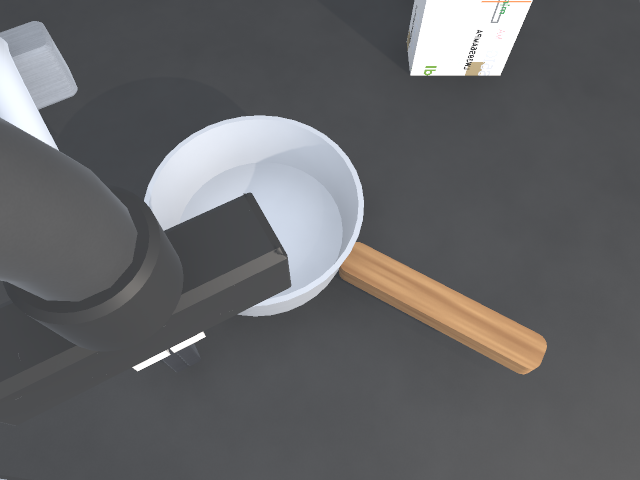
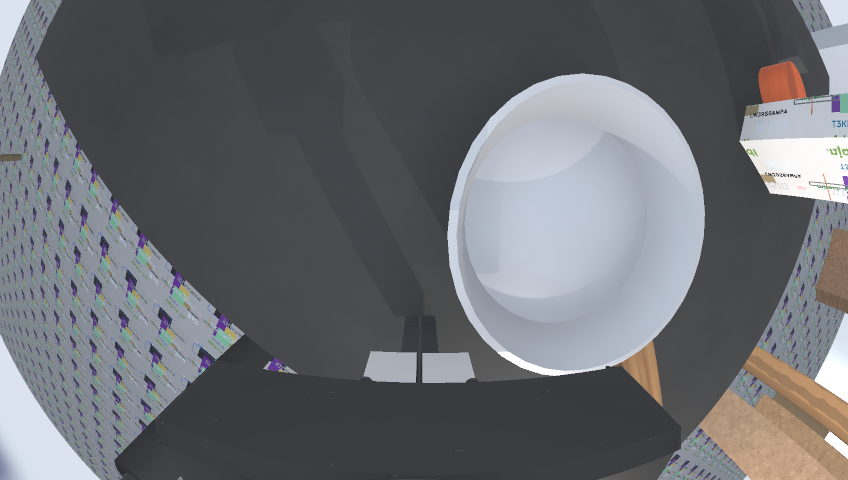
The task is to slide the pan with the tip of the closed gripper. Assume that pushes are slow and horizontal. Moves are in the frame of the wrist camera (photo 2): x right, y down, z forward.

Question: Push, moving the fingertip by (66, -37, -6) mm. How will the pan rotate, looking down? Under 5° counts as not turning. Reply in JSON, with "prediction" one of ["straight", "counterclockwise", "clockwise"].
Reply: {"prediction": "straight"}
